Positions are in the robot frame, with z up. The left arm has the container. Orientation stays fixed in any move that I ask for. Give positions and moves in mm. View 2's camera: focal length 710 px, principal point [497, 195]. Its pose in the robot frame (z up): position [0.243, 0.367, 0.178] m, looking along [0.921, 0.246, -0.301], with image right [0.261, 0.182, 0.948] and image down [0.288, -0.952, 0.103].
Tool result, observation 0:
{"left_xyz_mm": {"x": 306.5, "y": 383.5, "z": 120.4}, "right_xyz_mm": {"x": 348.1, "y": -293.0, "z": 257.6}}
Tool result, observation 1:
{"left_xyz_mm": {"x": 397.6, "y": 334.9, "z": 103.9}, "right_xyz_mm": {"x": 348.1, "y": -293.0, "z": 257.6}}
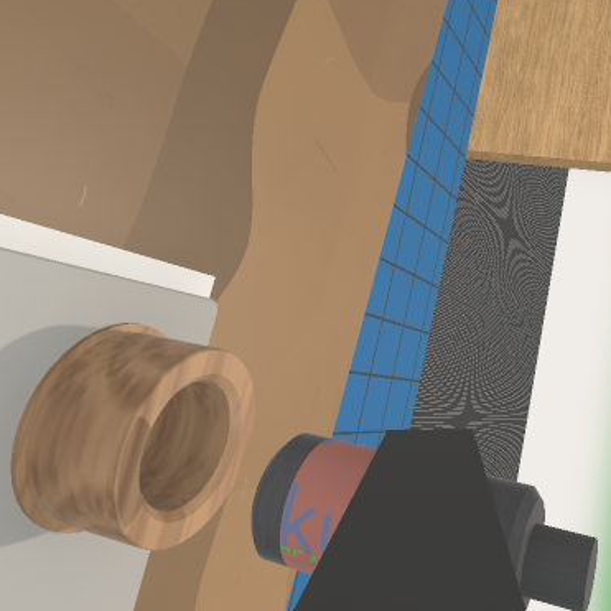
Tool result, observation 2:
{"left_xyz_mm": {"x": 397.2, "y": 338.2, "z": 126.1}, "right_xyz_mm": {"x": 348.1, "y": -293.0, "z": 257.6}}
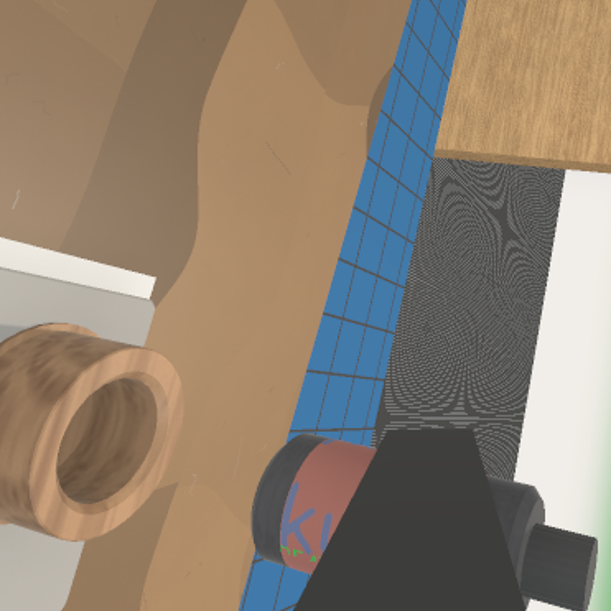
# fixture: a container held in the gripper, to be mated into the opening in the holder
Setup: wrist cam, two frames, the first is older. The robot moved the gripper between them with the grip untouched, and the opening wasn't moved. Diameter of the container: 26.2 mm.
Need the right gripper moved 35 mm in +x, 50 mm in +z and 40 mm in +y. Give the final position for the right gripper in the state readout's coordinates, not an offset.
{"x": 383.1, "y": -253.0, "z": 307.6}
